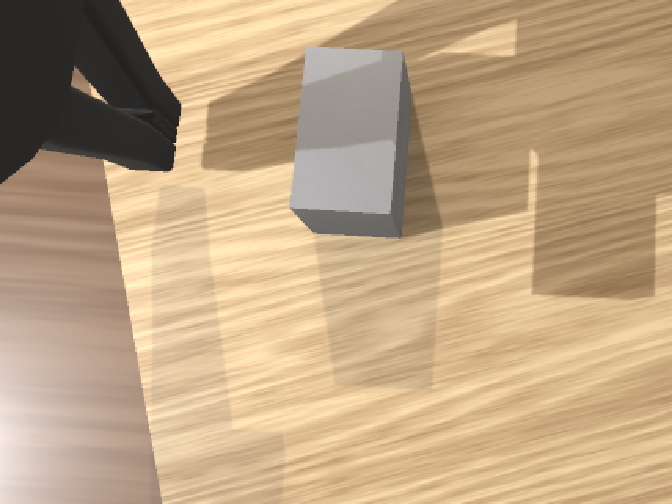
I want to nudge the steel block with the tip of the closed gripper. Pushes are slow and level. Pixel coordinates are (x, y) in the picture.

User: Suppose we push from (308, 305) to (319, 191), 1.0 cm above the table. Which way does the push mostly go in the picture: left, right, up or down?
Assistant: up

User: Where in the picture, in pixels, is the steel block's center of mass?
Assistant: (356, 146)

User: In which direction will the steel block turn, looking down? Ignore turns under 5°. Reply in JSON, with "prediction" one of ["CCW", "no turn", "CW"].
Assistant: {"prediction": "CW"}
